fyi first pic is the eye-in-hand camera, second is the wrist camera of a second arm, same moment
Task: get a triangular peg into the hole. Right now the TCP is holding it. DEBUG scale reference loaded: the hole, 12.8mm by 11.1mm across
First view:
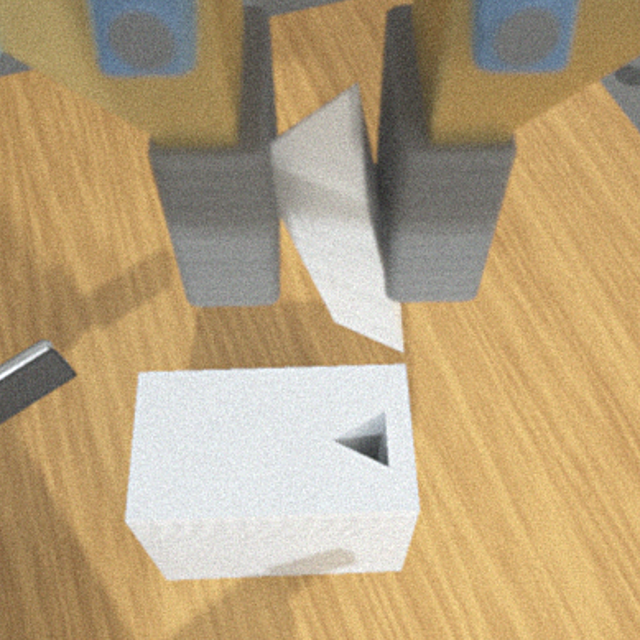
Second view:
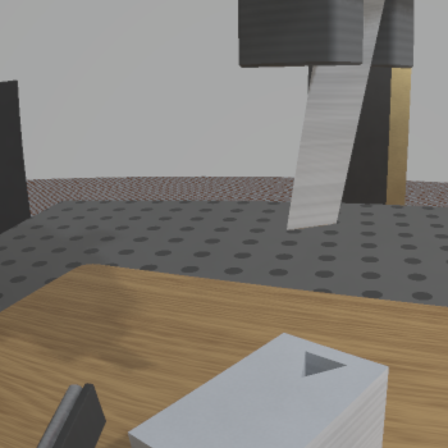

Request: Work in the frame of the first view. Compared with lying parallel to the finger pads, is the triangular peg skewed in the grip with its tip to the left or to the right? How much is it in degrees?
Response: Right, 10°

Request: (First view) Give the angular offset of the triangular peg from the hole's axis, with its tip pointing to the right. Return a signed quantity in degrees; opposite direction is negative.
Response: 7

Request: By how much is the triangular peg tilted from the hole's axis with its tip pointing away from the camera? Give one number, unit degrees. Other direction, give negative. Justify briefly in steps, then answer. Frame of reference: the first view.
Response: Tip at [379, 319]
50 mm back along its center line: [330, 167]
If it were straight, that would be at [408, 41]
The difference has a component of 109.1 px nearer to the camera
At about 7.01 px/mm, that's 109.1 / 7.01 = 15.6 mm
Its tail end leans asin(15.6 / 50) = 18° that way, so its tip points further from the camera
So: 18

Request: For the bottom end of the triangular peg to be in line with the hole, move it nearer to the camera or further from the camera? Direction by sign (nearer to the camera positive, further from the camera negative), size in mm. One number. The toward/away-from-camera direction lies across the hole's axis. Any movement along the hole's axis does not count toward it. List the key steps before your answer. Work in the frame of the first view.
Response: The first view: tip at [379, 319], hole at [368, 439]
The second view: tip at [305, 220], hole at [318, 364]
Let g be the gap along the axis, d the offset away from the first view's camera, and s the offset to the right in the first view
s ≈ -0.5 mm
In the first view it looks 19.4 mm out along the axis: 0.43 g + 0.9 d = 19.4
In the second view it looks 32.5 mm out along the axis: 0.85 g + 0.35 d + 0.39 s = 32.5
Solving: g = 36.8 mm, d = 4.0 mm
So: 4.0

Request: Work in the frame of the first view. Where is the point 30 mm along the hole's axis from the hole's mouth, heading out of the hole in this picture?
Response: [377, 361]

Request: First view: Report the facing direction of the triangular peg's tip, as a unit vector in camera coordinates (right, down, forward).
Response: [0.14, 0.18, 0.97]

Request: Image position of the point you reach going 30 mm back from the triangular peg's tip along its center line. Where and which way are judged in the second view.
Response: [327, 98]

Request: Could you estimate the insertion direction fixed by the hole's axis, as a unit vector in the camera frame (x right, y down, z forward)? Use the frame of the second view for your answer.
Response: [-0.02, 0.93, 0.36]

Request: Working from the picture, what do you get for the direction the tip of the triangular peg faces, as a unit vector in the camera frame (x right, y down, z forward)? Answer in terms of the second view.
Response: [-0.17, 0.77, 0.62]

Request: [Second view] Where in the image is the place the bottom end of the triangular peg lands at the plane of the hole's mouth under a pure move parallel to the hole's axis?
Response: [305, 359]

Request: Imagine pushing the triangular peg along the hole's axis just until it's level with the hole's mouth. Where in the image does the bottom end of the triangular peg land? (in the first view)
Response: [368, 421]

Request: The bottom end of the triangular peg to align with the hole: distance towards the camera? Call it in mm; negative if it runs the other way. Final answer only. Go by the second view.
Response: 2.4

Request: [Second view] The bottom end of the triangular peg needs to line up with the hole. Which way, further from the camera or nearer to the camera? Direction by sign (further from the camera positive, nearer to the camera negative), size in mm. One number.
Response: -2.4

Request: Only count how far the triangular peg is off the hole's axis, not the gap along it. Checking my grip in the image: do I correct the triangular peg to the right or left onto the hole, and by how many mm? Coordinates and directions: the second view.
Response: Right, 3.2 mm
